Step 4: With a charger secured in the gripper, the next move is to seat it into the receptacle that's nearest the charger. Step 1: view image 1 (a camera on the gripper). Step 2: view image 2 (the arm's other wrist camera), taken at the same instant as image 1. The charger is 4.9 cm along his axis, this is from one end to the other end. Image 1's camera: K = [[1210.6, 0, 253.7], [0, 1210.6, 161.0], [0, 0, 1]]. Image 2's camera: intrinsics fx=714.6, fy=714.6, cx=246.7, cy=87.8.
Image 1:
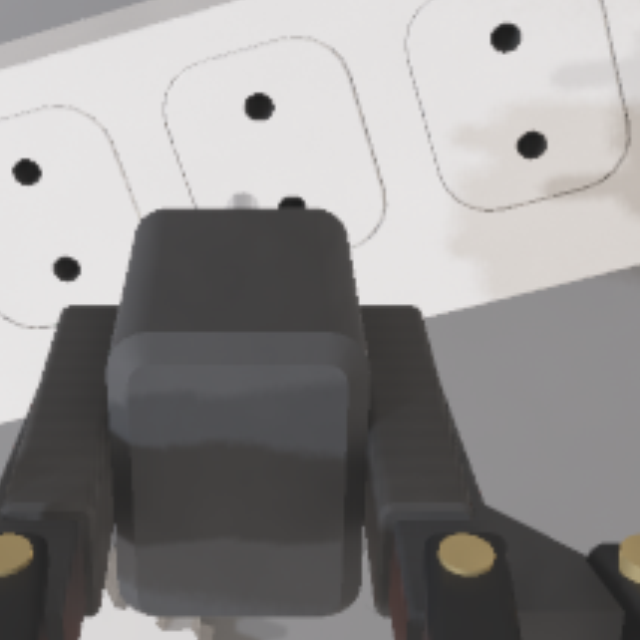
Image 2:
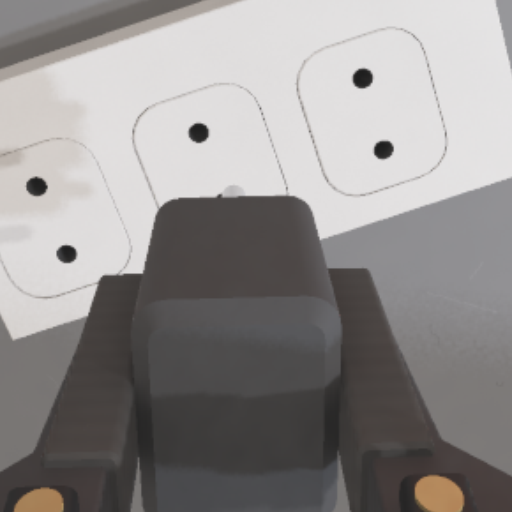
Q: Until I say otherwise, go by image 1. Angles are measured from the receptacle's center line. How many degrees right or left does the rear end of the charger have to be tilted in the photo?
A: 2° left.
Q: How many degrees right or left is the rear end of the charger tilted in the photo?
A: 2° right.
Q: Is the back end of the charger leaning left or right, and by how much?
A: Right, 2°
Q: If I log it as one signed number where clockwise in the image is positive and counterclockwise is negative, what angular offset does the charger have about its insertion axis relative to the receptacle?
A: 17°
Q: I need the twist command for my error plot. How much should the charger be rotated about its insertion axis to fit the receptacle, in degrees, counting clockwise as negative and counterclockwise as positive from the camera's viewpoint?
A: 17°
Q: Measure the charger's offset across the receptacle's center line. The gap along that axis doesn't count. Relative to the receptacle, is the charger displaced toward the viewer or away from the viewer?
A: Away from the viewer
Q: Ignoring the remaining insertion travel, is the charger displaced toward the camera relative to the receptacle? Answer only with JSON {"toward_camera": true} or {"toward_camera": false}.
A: {"toward_camera": false}
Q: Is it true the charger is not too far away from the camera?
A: No
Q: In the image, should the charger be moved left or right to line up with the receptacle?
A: Right
